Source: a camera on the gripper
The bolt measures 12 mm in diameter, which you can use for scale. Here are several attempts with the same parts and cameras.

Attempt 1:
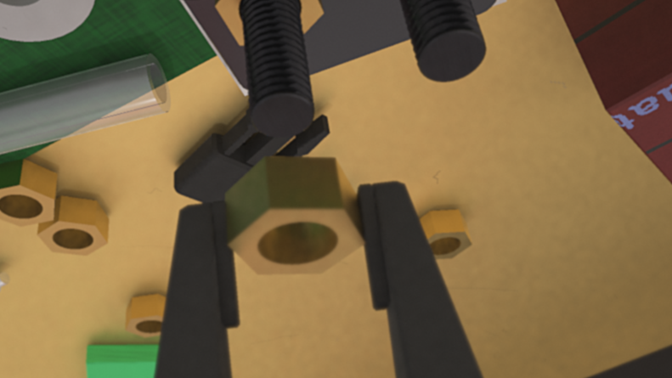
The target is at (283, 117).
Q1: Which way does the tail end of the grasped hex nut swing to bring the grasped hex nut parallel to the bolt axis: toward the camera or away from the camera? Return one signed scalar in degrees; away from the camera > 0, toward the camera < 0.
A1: 0
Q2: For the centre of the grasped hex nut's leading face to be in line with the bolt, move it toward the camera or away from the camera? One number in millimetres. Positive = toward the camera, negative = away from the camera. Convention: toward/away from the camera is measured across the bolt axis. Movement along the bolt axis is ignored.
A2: 0.0
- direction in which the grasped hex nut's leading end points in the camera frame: [-0.11, -0.84, 0.52]
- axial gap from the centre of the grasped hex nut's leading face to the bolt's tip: 16.7 mm

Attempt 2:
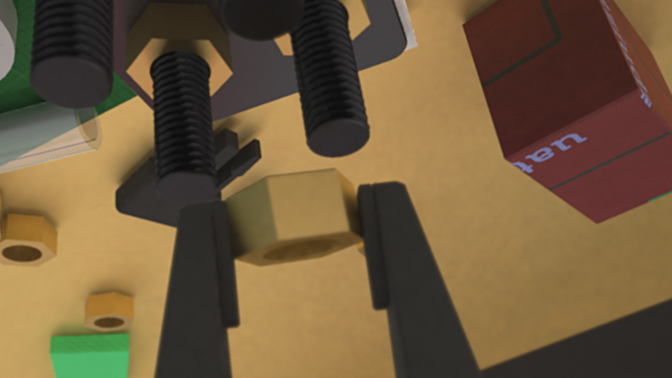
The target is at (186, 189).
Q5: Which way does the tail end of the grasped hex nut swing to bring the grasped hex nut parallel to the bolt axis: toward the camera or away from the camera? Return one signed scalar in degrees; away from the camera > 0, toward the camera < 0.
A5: -15
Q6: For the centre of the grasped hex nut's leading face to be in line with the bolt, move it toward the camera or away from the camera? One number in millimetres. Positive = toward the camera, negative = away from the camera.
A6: -15.9
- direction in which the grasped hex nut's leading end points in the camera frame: [-0.19, -0.96, 0.20]
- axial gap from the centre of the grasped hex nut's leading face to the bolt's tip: 12.0 mm

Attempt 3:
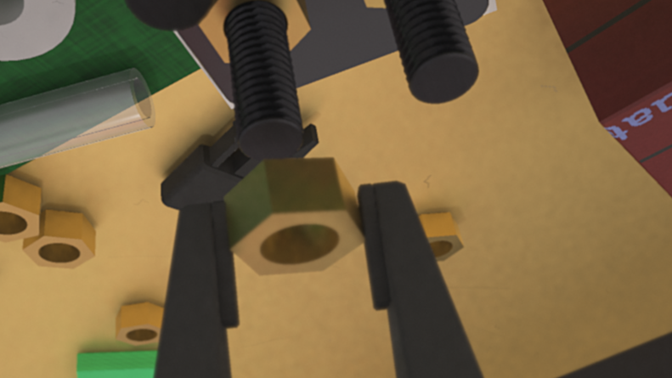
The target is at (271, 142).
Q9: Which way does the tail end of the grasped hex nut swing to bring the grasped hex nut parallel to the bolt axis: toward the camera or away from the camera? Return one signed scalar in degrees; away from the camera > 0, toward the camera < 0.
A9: -1
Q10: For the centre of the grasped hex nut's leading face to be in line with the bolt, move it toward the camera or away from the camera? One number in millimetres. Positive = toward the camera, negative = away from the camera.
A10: 0.0
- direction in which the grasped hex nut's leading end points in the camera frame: [-0.17, -0.86, 0.48]
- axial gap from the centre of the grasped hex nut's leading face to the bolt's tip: 11.1 mm

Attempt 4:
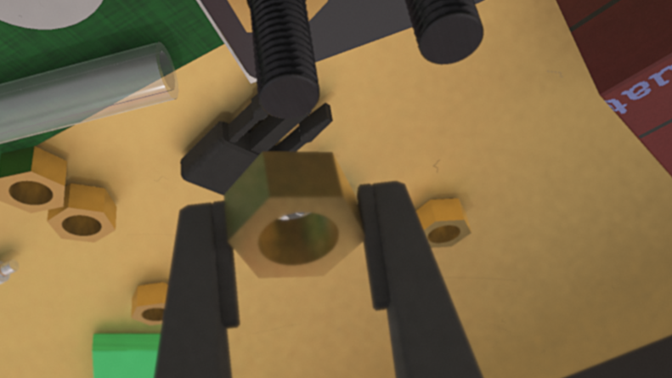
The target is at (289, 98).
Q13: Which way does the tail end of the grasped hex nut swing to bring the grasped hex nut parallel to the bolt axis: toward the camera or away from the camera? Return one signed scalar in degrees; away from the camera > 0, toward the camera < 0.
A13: 8
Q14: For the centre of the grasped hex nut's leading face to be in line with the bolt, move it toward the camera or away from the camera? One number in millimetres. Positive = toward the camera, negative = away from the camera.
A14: -2.2
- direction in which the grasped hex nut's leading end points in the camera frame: [-0.15, -0.76, 0.63]
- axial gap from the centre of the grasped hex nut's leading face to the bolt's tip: 23.4 mm

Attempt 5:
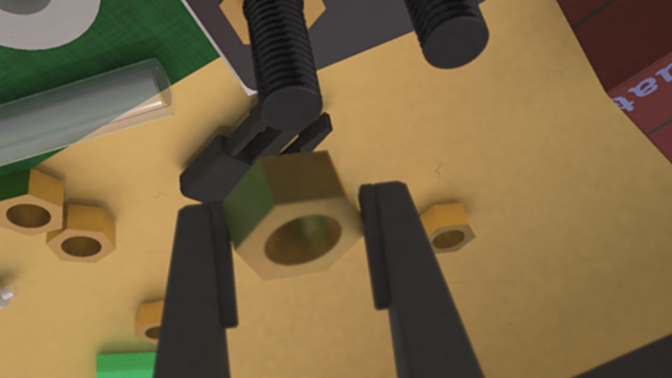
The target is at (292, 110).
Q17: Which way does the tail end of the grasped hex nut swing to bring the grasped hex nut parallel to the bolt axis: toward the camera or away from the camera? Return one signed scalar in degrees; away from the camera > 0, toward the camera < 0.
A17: 2
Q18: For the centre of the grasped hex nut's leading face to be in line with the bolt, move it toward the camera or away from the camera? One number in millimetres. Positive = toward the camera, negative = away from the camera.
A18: -0.9
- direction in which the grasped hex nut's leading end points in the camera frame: [-0.29, -0.78, 0.56]
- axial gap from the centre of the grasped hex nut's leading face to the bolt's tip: 19.1 mm

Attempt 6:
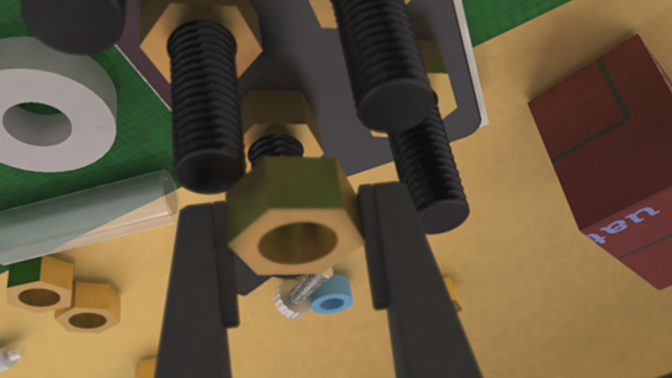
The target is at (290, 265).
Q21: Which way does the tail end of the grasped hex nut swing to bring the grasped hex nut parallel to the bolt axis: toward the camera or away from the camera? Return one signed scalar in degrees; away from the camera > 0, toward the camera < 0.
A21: 0
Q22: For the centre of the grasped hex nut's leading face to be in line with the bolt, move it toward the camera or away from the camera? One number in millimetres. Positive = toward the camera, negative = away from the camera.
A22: -26.7
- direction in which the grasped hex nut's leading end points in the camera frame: [-0.11, -0.84, 0.52]
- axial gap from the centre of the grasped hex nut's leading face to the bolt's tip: 1.5 mm

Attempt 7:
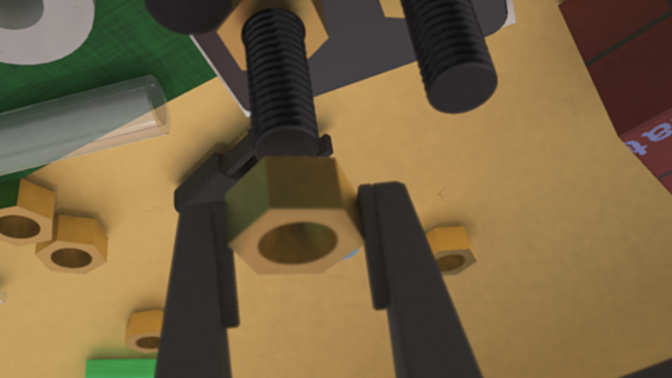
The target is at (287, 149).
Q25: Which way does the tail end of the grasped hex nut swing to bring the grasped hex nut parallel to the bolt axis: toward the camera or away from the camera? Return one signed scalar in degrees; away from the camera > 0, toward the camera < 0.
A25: 0
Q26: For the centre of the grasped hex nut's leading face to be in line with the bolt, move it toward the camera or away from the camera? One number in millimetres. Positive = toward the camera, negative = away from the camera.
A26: 0.0
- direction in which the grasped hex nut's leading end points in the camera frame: [-0.11, -0.84, 0.52]
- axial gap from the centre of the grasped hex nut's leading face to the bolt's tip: 9.2 mm

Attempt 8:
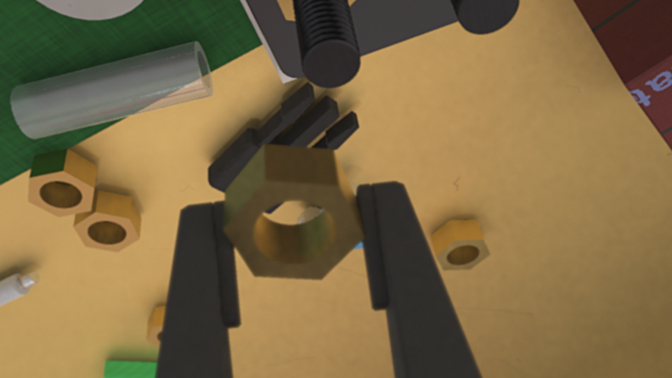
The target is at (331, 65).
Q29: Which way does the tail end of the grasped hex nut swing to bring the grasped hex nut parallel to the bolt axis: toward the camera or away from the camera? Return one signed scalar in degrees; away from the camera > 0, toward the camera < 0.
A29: 11
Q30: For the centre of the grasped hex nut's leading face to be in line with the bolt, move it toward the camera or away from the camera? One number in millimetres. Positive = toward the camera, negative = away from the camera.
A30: 0.1
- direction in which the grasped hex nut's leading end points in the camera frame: [-0.07, -0.65, 0.76]
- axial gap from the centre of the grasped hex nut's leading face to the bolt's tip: 32.0 mm
